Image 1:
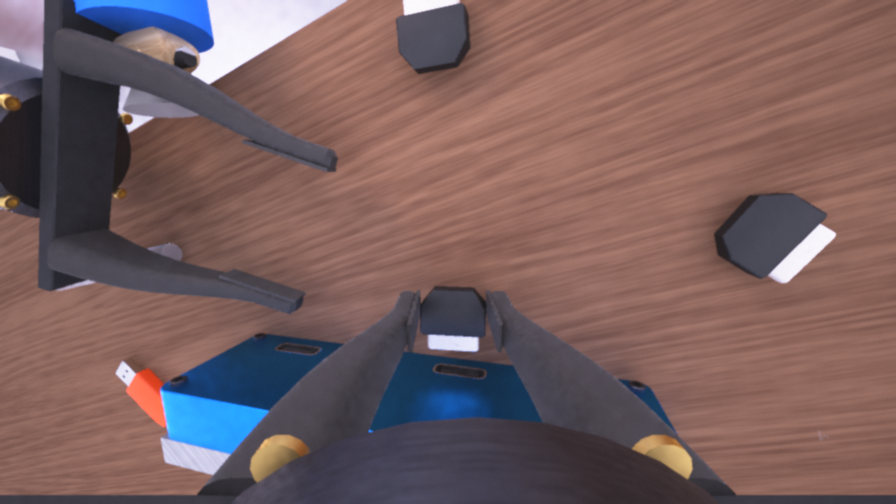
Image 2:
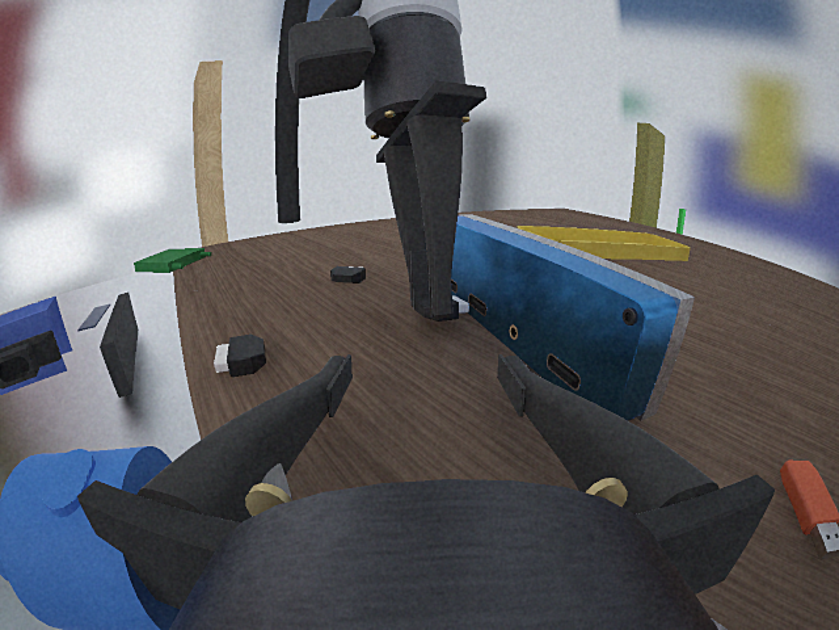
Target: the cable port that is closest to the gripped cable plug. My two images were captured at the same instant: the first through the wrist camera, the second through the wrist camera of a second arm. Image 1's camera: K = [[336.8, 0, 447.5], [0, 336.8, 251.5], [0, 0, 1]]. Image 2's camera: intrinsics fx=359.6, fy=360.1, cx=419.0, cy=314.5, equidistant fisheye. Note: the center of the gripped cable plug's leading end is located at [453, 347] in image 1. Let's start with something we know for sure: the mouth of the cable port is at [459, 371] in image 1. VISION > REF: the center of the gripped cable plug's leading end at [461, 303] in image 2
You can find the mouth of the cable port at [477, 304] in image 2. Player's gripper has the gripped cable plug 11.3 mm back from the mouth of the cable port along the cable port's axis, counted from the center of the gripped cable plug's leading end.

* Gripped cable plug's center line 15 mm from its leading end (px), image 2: [435, 306]
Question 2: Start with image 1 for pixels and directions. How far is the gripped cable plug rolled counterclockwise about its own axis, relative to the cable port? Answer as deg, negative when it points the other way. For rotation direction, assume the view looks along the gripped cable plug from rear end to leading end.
7
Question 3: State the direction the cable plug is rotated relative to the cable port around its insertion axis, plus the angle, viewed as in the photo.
counterclockwise, 7°
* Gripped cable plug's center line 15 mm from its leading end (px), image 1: [453, 310]
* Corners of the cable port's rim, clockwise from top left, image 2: [469, 293], [486, 305], [485, 315], [469, 302]
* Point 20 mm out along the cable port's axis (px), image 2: [444, 308]
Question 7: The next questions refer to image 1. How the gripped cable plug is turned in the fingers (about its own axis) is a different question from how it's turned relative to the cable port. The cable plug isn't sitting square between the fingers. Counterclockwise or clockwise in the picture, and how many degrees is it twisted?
Clockwise, 7°
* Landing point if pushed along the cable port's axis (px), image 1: [453, 373]
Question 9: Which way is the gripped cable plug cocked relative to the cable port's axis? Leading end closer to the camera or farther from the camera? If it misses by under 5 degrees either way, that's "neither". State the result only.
neither
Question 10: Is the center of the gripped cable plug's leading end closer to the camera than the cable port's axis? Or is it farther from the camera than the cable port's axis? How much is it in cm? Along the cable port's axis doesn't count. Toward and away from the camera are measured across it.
0.18 cm closer
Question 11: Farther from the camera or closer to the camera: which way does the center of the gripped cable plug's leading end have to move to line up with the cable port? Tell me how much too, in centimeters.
0.18 cm farther
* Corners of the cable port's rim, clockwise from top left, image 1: [437, 364], [485, 370], [483, 378], [433, 371]
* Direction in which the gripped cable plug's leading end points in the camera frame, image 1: [0.00, 0.98, 0.19]
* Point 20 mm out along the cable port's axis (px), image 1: [459, 324]
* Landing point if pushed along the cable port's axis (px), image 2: [479, 301]
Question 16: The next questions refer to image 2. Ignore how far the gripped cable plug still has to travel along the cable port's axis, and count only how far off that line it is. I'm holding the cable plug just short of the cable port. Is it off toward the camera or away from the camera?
It's off toward the camera.
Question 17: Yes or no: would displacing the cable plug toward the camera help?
No
